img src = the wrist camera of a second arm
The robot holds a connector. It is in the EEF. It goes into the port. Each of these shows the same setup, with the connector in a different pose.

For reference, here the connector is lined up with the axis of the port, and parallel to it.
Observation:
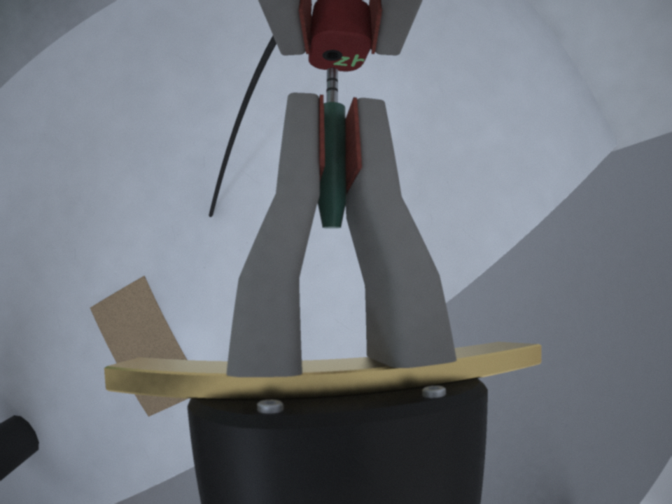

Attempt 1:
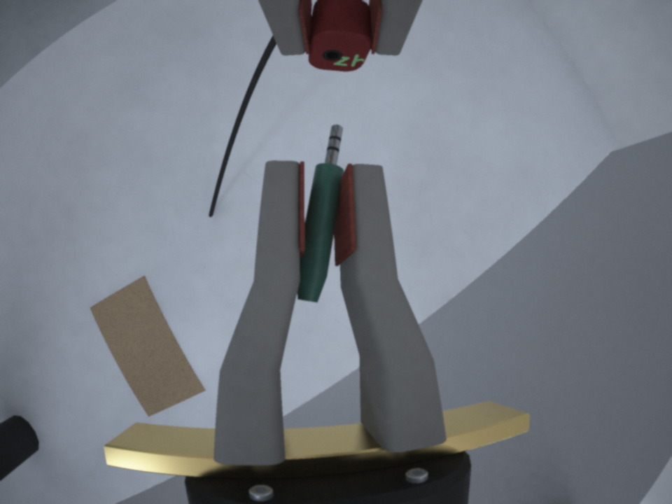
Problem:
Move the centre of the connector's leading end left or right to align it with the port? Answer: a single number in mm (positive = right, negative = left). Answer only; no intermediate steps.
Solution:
-1.6
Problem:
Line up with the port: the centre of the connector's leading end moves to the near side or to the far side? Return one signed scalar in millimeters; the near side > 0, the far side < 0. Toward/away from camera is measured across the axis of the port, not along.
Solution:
-0.4
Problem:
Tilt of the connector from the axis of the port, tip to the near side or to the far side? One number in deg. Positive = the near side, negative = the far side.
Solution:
-8
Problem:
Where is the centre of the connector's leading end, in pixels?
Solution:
(337, 126)
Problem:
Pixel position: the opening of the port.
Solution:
(332, 55)

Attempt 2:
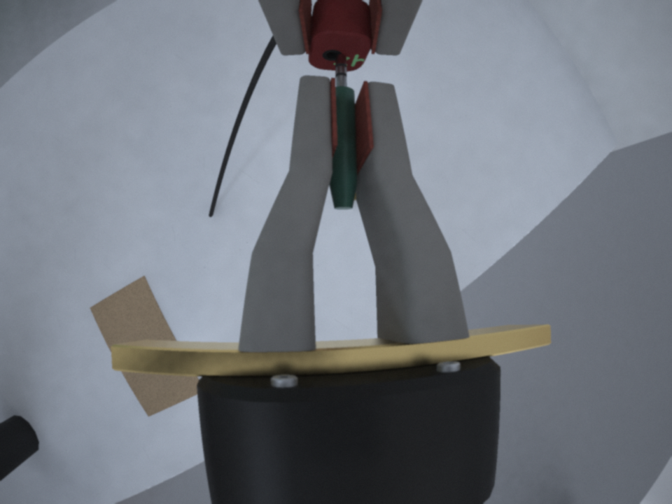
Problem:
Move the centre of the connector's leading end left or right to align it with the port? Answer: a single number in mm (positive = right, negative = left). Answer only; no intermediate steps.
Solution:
-2.6
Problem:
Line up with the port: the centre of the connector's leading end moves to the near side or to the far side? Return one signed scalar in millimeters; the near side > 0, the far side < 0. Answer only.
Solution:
0.0
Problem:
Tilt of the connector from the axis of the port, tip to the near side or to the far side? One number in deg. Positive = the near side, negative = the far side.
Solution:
1
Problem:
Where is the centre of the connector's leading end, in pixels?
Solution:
(340, 55)
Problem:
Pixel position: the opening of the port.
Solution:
(332, 55)

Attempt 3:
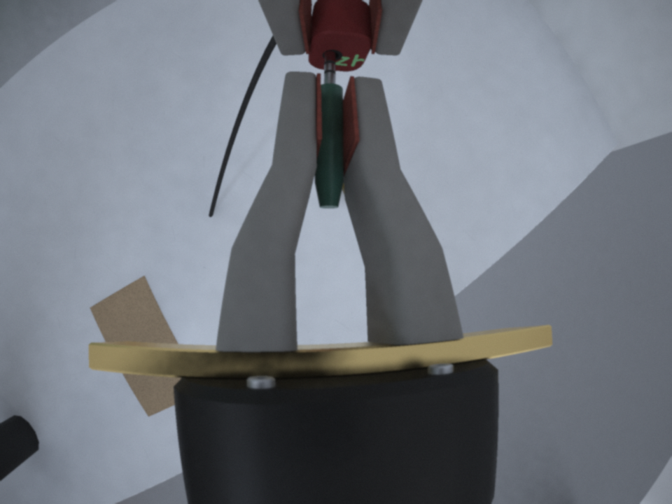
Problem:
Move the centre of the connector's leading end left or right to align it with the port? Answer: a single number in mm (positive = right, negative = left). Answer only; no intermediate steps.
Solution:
0.8
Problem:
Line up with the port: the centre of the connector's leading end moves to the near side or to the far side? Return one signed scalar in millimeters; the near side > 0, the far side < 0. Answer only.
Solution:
-1.6
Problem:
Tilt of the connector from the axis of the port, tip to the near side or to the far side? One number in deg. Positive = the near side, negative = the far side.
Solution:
0
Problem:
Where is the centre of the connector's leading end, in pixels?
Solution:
(330, 52)
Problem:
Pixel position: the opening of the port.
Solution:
(332, 55)
